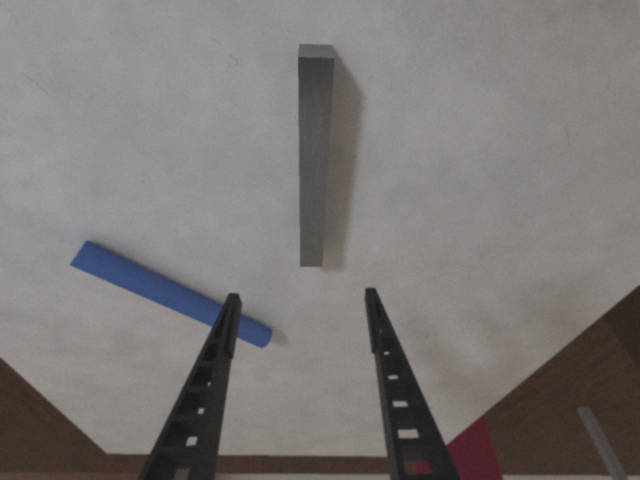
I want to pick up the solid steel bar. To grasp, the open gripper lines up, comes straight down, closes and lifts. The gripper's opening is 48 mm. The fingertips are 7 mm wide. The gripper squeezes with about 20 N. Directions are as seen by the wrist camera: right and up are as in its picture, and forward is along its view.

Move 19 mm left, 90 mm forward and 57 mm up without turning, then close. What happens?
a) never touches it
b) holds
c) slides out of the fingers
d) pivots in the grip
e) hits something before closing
e
